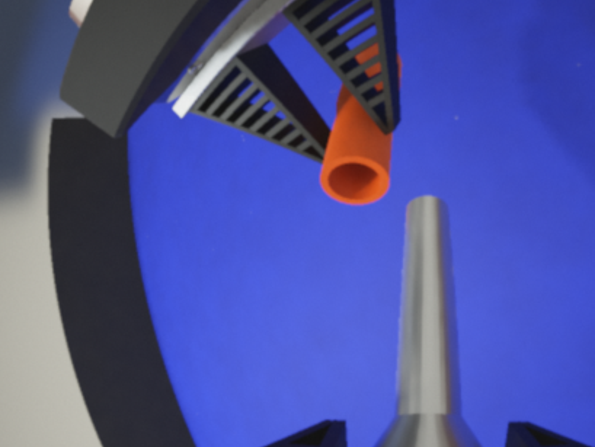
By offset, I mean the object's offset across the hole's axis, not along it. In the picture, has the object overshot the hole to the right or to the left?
It has overshot to the right.

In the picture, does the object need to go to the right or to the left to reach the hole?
It needs to go to the left.

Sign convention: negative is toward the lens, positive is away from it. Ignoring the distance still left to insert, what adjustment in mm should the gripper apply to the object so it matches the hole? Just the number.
17.2

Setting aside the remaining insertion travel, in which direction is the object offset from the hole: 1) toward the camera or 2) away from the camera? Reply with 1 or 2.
1
